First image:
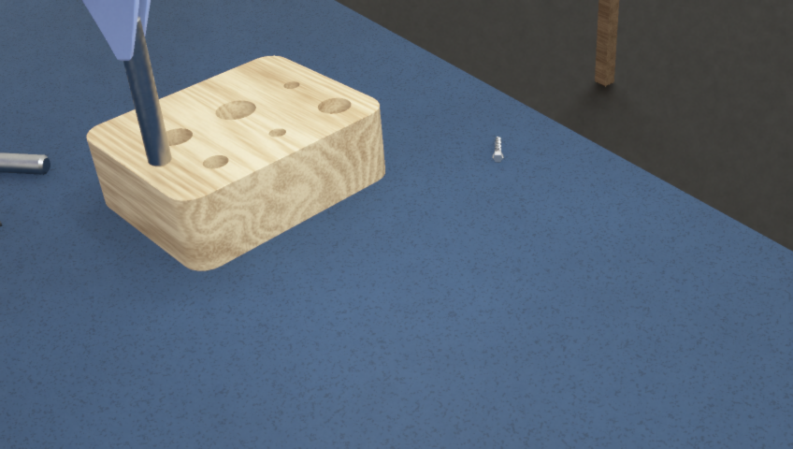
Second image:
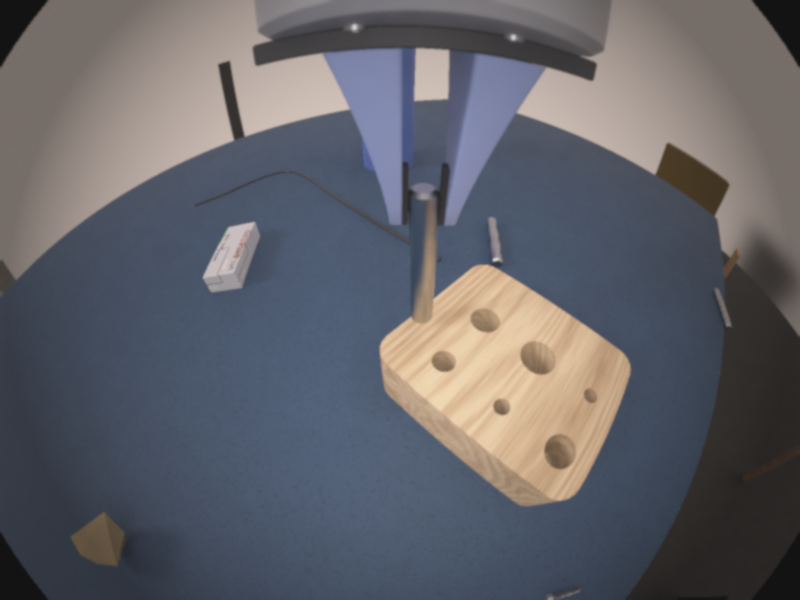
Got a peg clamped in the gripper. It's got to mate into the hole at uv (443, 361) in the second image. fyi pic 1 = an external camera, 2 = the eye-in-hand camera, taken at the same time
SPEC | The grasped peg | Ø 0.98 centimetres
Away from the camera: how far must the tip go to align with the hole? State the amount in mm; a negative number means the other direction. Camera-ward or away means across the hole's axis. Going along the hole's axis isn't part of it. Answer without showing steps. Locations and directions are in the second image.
-18
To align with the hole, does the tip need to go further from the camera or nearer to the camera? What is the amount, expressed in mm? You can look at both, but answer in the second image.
nearer, 18 mm
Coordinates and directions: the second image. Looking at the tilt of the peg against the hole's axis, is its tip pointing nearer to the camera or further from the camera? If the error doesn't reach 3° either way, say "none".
none
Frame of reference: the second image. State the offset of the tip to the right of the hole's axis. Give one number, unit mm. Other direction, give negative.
-13
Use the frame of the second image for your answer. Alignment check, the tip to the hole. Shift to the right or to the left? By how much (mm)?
right, 13 mm
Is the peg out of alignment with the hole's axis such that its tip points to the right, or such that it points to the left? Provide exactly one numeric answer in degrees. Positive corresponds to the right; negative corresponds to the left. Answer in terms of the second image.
2
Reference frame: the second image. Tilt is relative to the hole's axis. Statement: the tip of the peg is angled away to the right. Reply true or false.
true
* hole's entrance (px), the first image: (215, 161)
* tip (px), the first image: (160, 162)
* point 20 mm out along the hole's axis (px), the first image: (206, 120)
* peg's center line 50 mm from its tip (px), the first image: (134, 52)
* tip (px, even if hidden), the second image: (421, 316)
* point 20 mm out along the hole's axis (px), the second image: (449, 335)
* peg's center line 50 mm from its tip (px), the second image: (423, 226)
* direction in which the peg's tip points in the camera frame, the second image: [0.04, 0.65, 0.76]
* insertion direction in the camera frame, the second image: [0.01, 0.67, 0.74]
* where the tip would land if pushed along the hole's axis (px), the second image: (420, 325)
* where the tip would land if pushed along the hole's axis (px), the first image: (163, 175)
